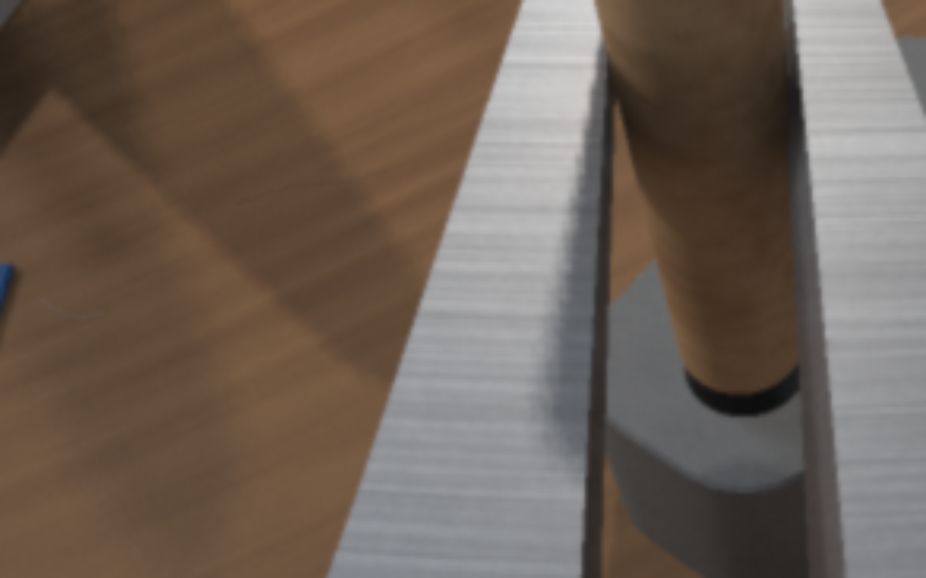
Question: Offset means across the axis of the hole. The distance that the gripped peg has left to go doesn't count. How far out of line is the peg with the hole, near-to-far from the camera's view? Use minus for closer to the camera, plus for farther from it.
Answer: -3 mm
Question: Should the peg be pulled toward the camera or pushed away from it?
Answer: pushed
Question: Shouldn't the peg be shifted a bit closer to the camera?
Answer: No
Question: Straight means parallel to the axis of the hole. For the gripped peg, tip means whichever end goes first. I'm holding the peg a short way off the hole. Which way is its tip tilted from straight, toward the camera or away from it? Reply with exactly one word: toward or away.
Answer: away
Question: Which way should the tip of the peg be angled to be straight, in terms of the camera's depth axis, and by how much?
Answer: Toward the camera, 7°
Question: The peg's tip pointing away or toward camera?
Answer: away
